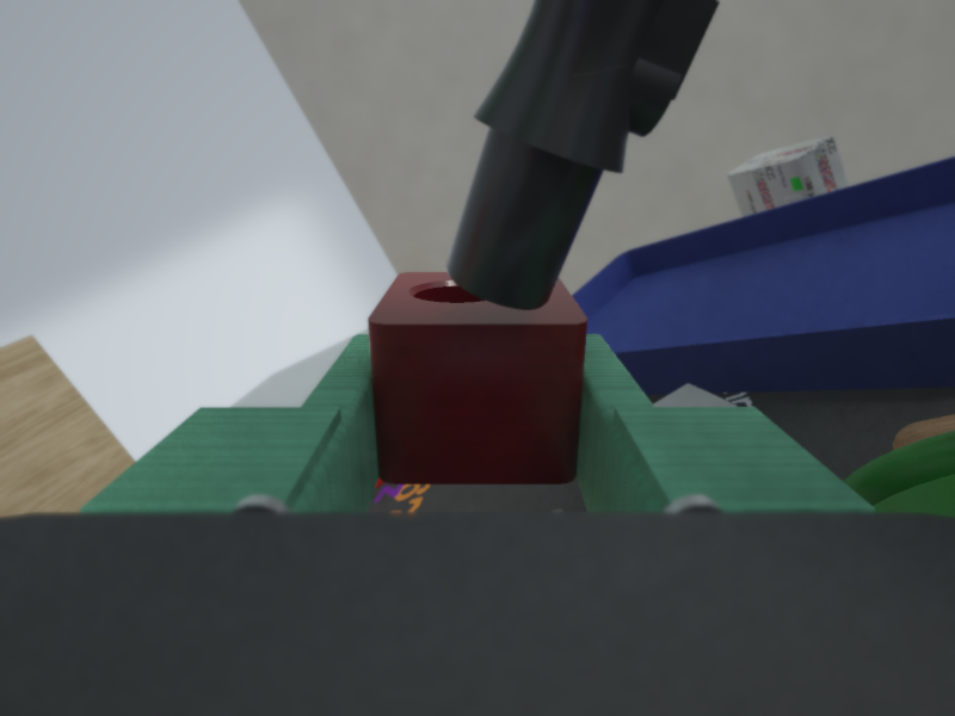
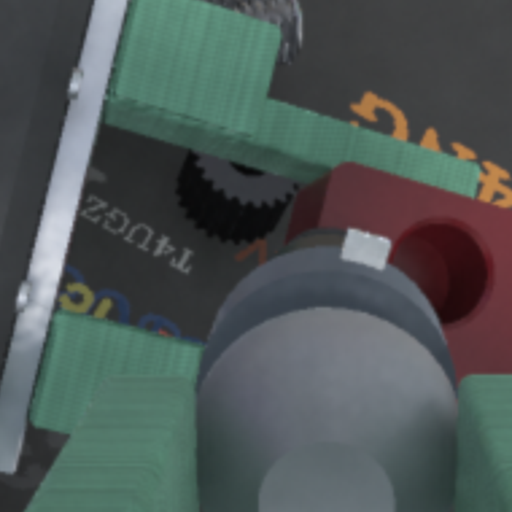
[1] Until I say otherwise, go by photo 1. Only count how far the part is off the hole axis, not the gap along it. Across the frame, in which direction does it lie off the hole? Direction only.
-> right
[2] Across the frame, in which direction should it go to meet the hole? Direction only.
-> left
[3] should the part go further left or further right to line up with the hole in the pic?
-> further left
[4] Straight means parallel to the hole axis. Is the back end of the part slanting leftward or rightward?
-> It slants rightward.
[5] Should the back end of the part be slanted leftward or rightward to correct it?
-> It should be slanted leftward.
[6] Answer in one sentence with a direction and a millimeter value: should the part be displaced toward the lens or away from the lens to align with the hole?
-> It should be displaced 19.8 mm away from the lens.
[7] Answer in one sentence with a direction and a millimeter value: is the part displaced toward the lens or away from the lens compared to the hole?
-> It is displaced 19.8 mm toward the lens.
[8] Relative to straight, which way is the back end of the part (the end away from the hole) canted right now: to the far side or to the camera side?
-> Camera side
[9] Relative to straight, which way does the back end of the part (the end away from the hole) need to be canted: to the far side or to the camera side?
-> Far side
